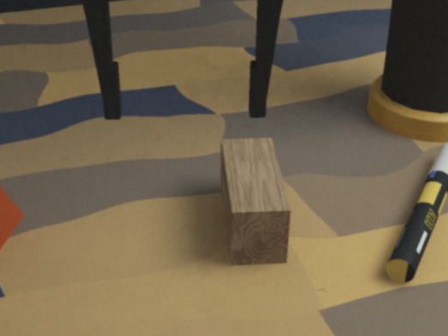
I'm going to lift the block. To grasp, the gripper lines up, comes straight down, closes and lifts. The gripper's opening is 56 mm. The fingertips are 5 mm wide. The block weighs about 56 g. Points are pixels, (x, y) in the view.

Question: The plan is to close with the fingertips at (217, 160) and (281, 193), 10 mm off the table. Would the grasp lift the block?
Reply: No.
